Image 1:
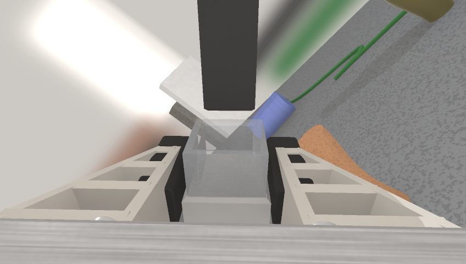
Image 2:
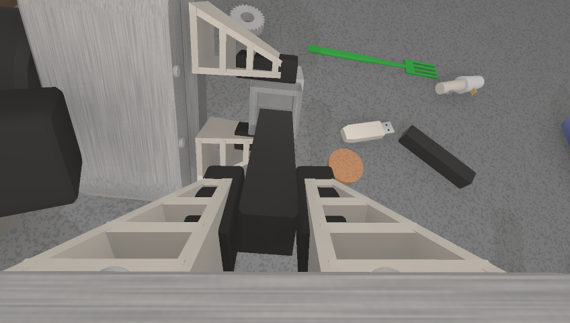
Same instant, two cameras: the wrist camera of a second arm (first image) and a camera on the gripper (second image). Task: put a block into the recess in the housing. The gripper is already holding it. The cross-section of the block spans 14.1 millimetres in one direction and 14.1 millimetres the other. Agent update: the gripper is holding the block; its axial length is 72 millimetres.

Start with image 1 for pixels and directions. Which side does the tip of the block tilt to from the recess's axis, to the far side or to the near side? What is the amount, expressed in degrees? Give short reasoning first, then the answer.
If it were straight, the block would be seen about 70° from end-on
It's seen about 70° from end-on
Its back end leans 70 - 70 = 0°
Final answer: 0°

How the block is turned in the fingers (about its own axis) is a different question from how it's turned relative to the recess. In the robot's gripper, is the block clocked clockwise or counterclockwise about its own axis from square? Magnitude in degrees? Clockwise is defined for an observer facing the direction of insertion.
Clockwise, 5°

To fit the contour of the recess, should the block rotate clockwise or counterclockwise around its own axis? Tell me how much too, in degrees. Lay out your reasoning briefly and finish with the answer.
Across its tip, its midline runs from (210, 103) to (250, 103)
Matched to the recess, that would run from (210, 103) to (250, 103)
So it's rolled about 0°
Final answer: 0°
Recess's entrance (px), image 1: (227, 134)
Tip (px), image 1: (230, 103)
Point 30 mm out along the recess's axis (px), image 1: (225, 33)
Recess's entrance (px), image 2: (274, 113)
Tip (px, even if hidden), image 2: (274, 124)
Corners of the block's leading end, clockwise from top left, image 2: (262, 109), (289, 112), (287, 137), (260, 135)
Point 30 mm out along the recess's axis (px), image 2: (272, 140)
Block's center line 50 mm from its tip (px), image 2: (270, 185)
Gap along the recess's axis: 10.3 mm
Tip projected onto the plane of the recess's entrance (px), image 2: (275, 115)
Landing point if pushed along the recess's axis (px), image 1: (230, 133)

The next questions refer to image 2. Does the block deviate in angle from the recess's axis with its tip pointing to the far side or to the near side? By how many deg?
0°
